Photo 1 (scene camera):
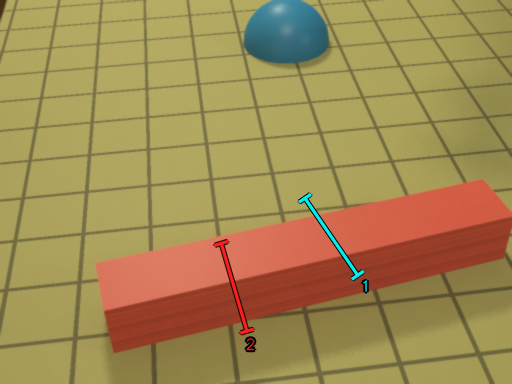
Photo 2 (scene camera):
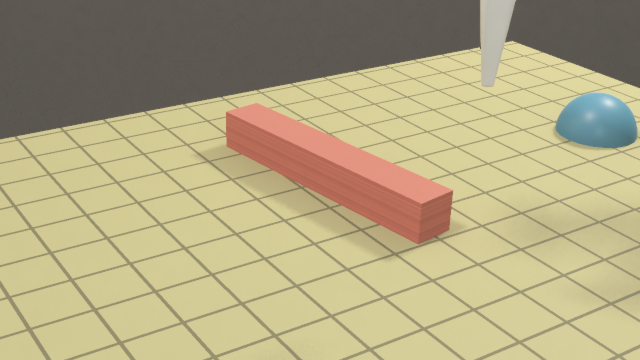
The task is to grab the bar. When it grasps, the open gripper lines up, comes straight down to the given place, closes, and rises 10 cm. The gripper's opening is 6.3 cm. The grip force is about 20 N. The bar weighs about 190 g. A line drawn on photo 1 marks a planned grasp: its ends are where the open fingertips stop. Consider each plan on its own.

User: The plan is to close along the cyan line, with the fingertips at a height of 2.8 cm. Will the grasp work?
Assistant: Yes

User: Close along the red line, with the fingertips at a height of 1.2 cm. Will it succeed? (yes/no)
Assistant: yes
